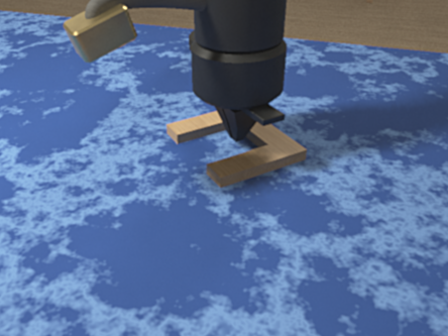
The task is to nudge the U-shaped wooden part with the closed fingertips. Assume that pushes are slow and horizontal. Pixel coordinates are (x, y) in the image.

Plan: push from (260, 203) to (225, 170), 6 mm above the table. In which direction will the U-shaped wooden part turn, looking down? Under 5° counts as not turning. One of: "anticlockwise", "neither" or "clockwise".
clockwise
